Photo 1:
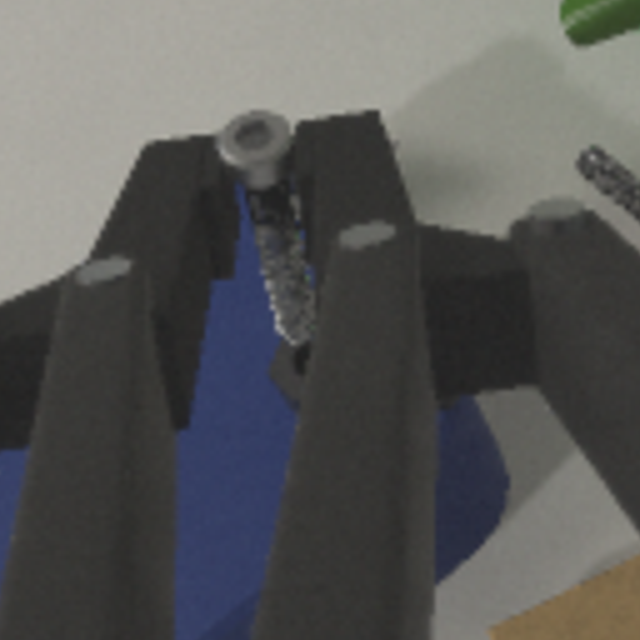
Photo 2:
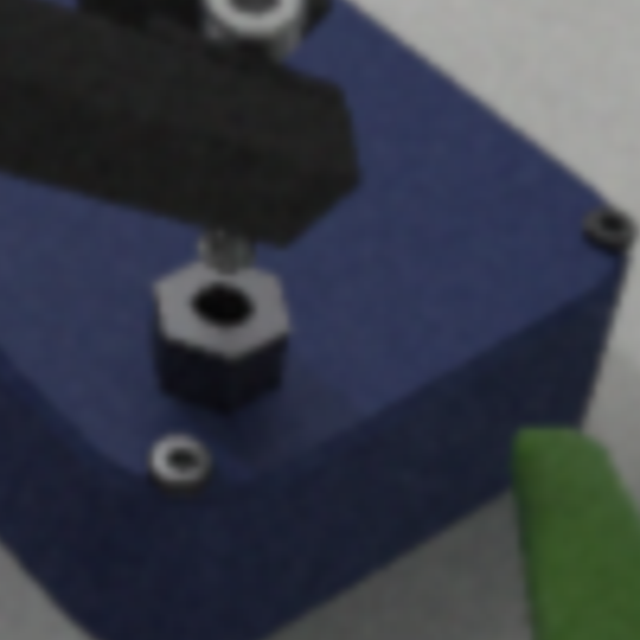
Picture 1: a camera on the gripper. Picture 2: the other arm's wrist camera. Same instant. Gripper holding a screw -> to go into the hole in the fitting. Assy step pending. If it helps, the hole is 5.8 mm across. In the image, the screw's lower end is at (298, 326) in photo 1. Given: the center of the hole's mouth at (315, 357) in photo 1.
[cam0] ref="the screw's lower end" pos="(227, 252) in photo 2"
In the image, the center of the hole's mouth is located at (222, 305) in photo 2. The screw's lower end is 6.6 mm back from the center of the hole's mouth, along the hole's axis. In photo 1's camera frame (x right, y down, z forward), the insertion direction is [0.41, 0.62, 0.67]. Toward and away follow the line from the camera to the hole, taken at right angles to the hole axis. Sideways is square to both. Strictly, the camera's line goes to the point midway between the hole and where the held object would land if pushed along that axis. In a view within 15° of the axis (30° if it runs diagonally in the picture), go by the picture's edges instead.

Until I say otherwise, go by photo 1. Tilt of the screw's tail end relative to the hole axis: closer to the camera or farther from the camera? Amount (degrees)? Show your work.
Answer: Tip at (298, 326)
30 mm back along its center line: (260, 159)
If it were straight, that would be at (198, 161)
The difference has a component of 25.0 px closer to the camera
At about 6.48 px/mm, that's 25.0 / 6.48 = 3.9 mm
Its tail end leans asin(3.9 / 30) = 7° that way, so its tip points farther from the camera
So: 7° closer
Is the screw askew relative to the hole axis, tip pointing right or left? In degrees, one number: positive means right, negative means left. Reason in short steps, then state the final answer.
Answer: Tip at (298, 326)
30 mm back along its center line: (260, 159)
If it were straight, that would be at (198, 161)
The difference has a component of 53.0 px right
At about 9.69 px/mm, that's 53.0 / 9.69 = 5.5 mm
Its tail end leans asin(5.5 / 30) = 11° that way, so its tip points left
So: -11
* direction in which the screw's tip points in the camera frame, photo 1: [0.20, 0.63, 0.75]
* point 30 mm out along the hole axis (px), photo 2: (256, 35)
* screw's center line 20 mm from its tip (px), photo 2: (242, 109)
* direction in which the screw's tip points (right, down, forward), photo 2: [-0.05, 0.67, 0.74]
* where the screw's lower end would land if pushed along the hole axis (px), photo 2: (220, 307)
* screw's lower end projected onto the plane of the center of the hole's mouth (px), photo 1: (317, 357)
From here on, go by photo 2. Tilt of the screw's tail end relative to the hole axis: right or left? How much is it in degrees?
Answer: 1° left
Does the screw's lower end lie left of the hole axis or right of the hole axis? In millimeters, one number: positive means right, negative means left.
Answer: -0.1
